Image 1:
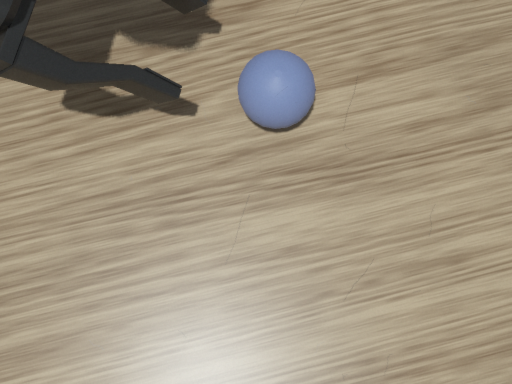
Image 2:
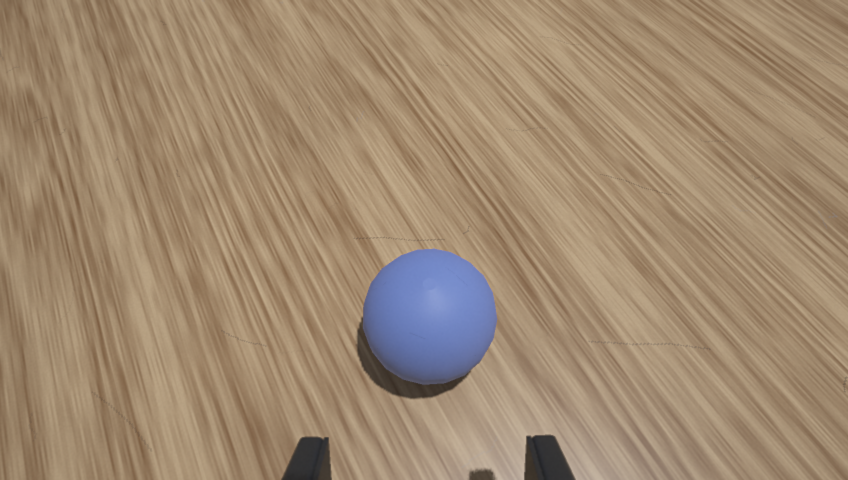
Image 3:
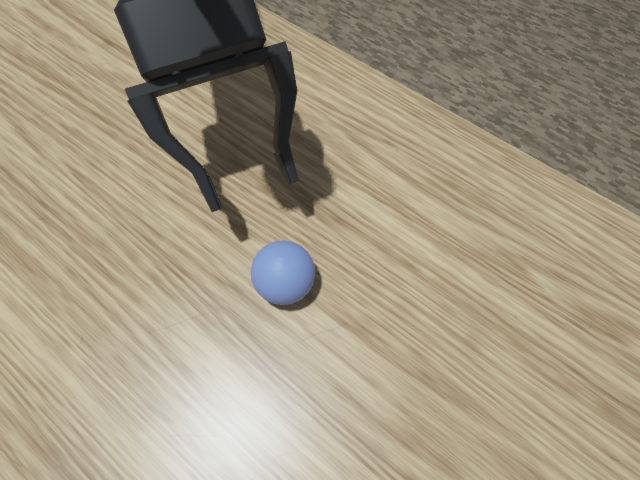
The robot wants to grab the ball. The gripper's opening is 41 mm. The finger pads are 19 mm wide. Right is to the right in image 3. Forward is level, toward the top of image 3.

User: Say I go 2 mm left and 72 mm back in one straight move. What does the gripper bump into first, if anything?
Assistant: The ball
